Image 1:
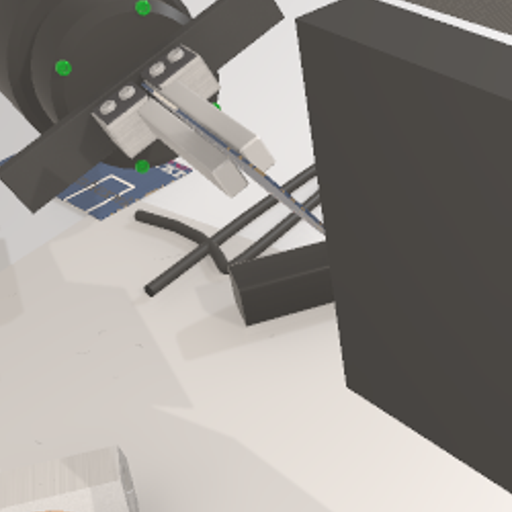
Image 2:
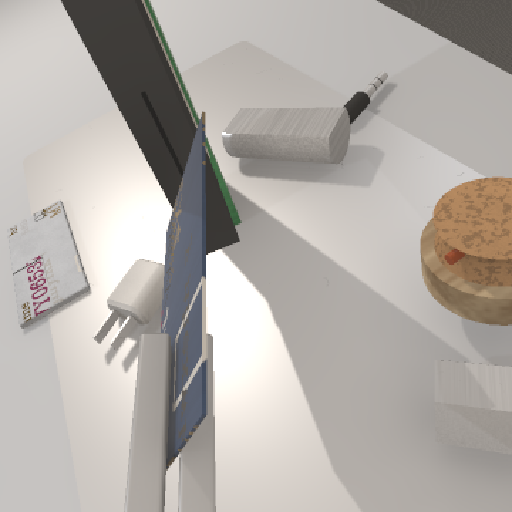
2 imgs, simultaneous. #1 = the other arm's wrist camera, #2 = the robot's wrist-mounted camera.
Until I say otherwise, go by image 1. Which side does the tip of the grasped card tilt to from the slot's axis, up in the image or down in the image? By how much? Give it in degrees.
Down, 5°
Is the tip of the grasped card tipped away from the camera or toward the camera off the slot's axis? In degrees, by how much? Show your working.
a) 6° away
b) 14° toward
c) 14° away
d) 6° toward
Tip at (337, 238)
50 mm back along its center line: (255, 175)
If it were straight, that would be at (216, 173)
The difference has a component of 31.6 px away from the camera
At about 2.7 px/mm, that's 31.6 / 2.7 = 11.7 mm
Its tail end leans asin(11.7 / 50) = 14° that way, so its tip points toward the camera
Answer: b
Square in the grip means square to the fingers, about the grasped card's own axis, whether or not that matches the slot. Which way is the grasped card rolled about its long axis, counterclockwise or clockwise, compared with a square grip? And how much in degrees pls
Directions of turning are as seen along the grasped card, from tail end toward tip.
Clockwise, 13°
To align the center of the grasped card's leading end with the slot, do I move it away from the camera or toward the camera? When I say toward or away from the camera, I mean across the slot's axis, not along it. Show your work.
Image 1: tip at (337, 238), slot at (353, 238)
Image 2: tip at (183, 178), slot at (177, 163)
Let g be the gap along the axis, d the offset away from image 1's camera, and s the offset downward in image 1
s ≈ 1.9 mm
In image 1 it looks 3.7 mm out along the axis: 0.76 g - 0.65 d = 3.7
In image 2 it looks 5.2 mm out along the axis: 0.53 g + 0.7 d + 0.47 s = 5.2
Solving: g = 6.1 mm, d = 1.5 mm
Answer: Toward
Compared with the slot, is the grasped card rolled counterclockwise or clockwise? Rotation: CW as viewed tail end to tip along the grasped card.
Clockwise
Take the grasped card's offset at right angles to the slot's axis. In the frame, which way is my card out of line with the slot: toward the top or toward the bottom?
bottom
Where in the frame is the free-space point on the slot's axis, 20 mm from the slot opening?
(301, 210)
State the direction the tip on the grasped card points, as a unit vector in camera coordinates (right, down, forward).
[0.55, 0.45, -0.71]
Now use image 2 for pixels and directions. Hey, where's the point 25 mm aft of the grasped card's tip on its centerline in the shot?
(181, 237)
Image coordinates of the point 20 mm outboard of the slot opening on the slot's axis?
(186, 197)
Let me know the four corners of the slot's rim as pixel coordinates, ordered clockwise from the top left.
(141, 95), (146, 93), (206, 217), (202, 219)
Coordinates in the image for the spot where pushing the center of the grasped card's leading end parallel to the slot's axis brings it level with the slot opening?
(180, 168)
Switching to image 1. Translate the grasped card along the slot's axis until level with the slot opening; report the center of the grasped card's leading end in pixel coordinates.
(353, 247)
